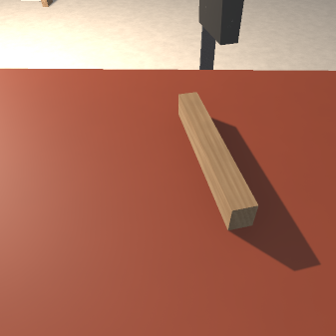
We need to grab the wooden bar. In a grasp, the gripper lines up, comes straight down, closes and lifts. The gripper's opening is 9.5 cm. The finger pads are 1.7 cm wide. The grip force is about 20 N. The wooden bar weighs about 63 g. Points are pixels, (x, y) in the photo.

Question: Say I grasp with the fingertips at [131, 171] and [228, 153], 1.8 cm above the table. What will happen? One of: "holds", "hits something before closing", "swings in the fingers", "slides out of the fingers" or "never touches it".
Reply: holds
